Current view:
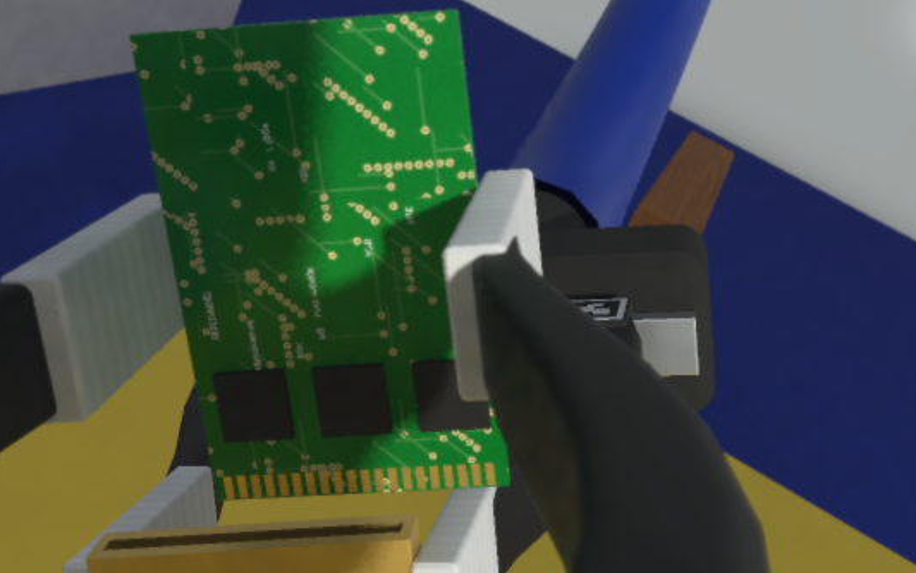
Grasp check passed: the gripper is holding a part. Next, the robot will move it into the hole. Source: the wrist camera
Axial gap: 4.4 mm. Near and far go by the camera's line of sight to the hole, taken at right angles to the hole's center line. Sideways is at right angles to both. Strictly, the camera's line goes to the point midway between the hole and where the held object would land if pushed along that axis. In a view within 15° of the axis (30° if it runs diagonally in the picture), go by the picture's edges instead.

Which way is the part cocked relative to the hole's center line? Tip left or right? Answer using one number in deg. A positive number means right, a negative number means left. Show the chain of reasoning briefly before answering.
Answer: Tip at [364, 490]
50 mm back along its center line: [314, 159]
If it were straight, that would be at [314, 159]
The difference has a component of 0.0 px right
At about 7.92 px/mm, that's 0.0 / 7.92 = 0.0 mm
Its tail end leans asin(0.0 / 50) = 0° that way
Answer: 0
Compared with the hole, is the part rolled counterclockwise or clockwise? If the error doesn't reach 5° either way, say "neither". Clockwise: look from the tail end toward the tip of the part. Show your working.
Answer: Across its tip, its midline runs from [222, 497] to [508, 483]
Matched to the hole, that would run from [220, 499] to [508, 481]
So it's rolled about 1° clockwise
Answer: neither
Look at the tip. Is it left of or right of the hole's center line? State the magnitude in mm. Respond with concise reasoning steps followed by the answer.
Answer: Tip at [364, 490], hole at [253, 536]
Gap along the axis ≈ 4.4 mm
Pushed straight in, it lands at [368, 517]
Its miss has a component of 117.4 px right
Scale that way ≈ 7.55 px/mm
Offset = 117.4 / 7.55 = 15.5 mm
Answer: 15.5 mm right
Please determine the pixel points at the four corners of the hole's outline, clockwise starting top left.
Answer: [110, 540], [403, 521], [400, 532], [102, 550]
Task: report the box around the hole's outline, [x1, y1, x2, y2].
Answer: [102, 521, 403, 550]
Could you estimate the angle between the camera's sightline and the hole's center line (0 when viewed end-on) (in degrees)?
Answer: 55
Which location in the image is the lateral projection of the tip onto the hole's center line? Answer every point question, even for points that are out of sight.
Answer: [248, 509]
